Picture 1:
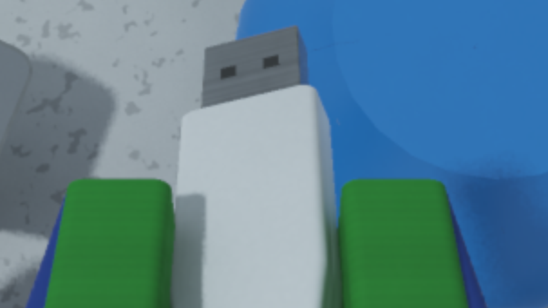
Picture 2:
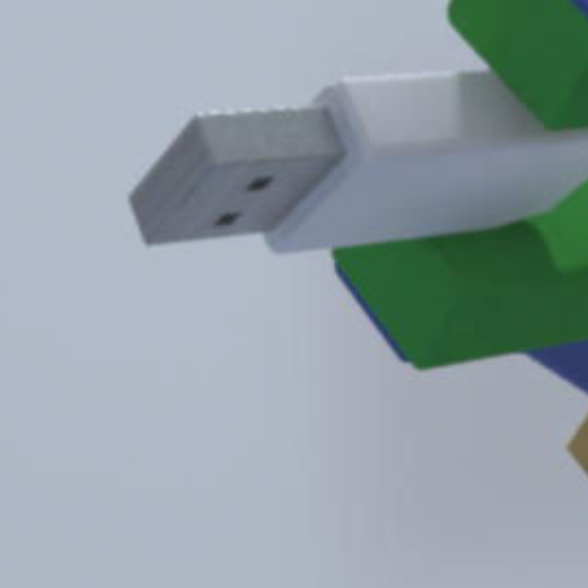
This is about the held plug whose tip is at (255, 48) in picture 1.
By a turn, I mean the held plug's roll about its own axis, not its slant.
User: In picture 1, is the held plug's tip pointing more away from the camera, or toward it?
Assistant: away
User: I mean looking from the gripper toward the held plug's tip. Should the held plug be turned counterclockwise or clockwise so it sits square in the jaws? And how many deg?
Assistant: 18° clockwise
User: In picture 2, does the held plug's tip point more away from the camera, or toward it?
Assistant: toward
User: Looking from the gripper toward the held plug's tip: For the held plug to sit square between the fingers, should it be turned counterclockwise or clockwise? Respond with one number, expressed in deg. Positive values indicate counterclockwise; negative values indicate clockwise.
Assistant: -18
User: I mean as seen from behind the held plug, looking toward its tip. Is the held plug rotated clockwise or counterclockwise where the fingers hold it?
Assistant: counterclockwise
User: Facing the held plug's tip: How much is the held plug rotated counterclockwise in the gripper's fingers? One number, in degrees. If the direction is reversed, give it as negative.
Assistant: -18
